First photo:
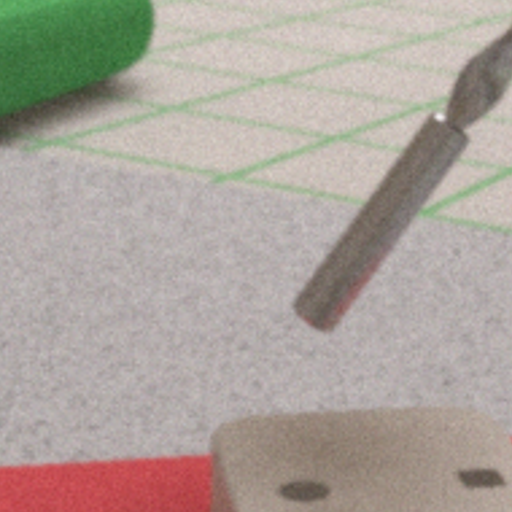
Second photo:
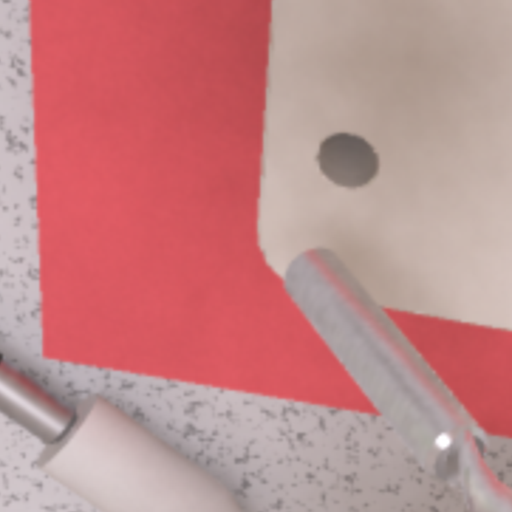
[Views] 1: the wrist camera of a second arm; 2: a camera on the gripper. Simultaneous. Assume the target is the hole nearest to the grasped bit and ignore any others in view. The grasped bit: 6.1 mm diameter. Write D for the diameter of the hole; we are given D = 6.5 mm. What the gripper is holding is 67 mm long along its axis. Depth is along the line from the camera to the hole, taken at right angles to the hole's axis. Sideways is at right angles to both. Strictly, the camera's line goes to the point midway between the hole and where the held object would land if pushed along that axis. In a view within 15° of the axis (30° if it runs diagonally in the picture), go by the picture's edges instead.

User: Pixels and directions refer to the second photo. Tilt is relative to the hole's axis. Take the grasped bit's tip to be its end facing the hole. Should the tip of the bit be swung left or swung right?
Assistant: It should be swung right.

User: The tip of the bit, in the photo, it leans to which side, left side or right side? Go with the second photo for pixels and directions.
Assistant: left
